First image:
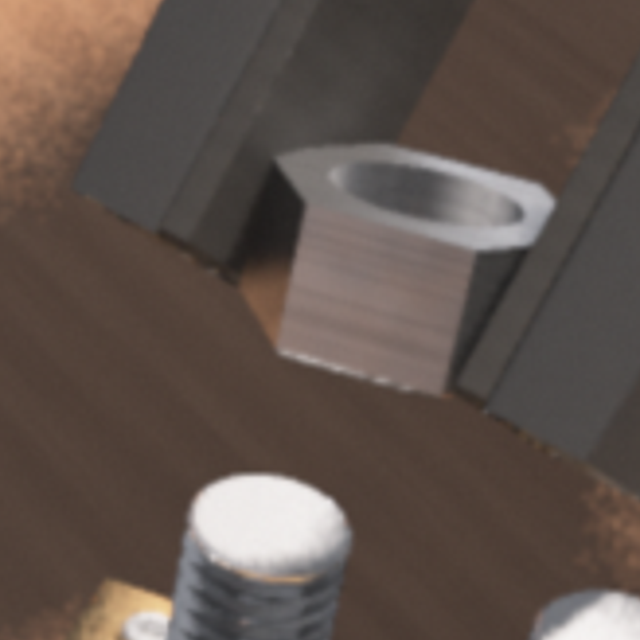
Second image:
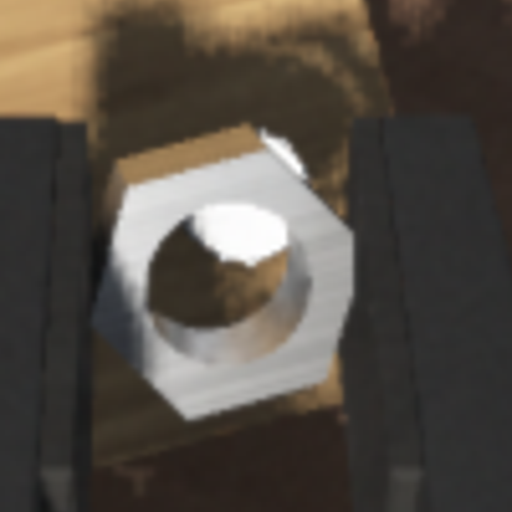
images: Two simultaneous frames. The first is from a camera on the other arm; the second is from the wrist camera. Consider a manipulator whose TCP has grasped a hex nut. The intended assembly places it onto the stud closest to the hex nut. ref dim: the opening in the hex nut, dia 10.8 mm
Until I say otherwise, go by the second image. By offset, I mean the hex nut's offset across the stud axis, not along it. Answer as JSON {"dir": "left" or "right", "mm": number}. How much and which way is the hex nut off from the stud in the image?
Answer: {"dir": "left", "mm": 3}
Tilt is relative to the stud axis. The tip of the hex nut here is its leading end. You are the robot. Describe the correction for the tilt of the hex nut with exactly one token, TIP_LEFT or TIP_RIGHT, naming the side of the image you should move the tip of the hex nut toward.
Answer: TIP_RIGHT
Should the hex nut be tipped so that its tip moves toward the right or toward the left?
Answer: Its tip should move toward the right.
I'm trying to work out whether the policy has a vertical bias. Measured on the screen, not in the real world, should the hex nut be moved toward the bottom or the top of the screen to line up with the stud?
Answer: Top
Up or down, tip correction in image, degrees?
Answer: Down 12°
